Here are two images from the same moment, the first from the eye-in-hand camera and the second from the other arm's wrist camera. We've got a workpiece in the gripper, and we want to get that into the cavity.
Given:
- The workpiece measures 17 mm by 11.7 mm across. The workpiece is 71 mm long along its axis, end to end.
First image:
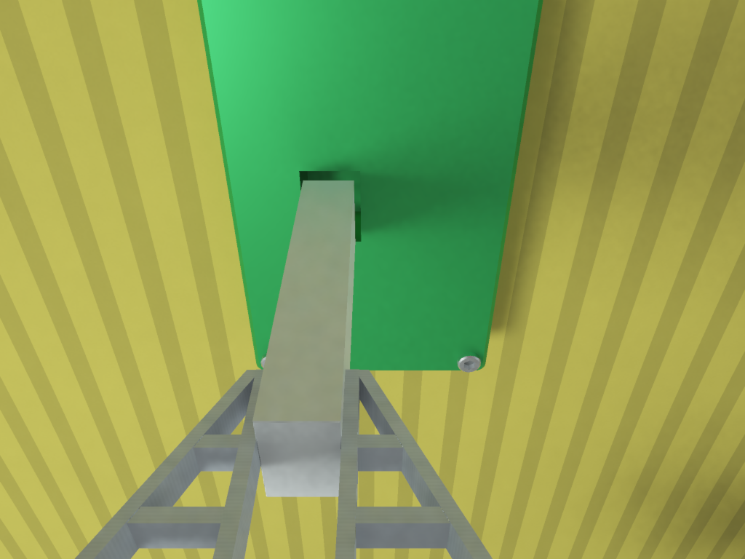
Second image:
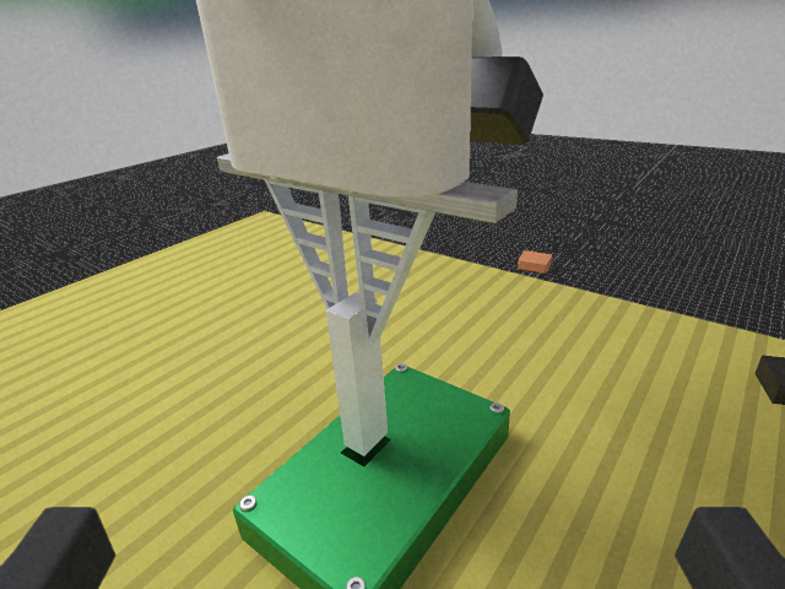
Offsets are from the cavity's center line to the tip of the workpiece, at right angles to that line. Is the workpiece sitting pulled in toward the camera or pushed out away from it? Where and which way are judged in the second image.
Pushed out away from the camera, 0.6 mm.
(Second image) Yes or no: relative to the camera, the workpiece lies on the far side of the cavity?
Yes
